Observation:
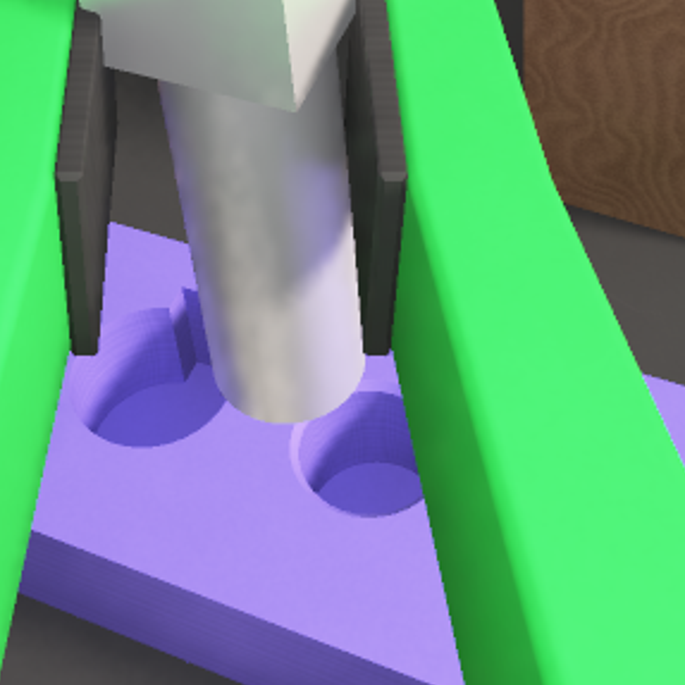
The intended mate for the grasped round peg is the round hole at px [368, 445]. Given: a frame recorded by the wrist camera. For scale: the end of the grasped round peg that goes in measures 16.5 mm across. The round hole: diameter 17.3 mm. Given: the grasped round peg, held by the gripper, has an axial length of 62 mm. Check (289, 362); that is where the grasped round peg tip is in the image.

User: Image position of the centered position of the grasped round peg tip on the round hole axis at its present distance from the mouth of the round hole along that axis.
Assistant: (354, 301)

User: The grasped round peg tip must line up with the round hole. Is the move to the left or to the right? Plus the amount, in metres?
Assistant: right, 0.008 m

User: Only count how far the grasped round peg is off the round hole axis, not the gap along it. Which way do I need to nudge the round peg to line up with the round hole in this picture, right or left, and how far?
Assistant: Right, 8 mm

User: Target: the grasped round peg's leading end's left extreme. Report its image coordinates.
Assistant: (220, 370)

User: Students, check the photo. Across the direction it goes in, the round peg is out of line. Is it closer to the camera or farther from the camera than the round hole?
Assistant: Closer

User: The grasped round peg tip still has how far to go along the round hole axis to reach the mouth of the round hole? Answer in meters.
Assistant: 0.027 m

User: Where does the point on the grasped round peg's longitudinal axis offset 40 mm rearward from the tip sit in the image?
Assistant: (250, 91)

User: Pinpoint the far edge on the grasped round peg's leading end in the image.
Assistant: (283, 307)

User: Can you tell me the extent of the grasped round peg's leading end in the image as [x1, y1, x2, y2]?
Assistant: [220, 306, 358, 422]

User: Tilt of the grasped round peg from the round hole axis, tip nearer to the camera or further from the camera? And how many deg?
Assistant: 0°
